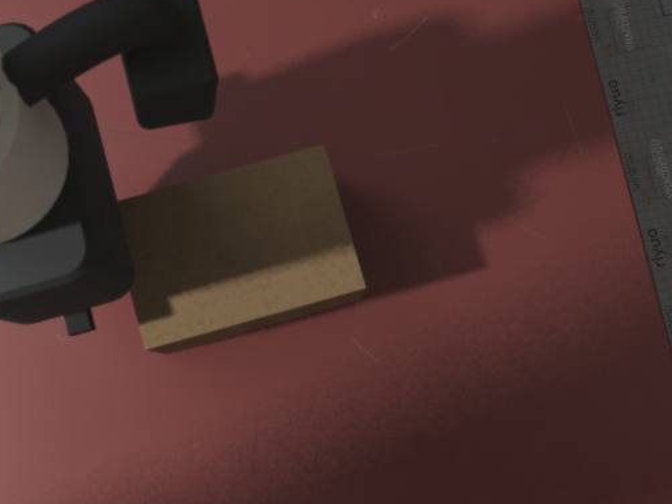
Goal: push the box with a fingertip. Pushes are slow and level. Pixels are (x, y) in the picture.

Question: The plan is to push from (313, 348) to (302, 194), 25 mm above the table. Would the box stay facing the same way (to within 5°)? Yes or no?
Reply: No
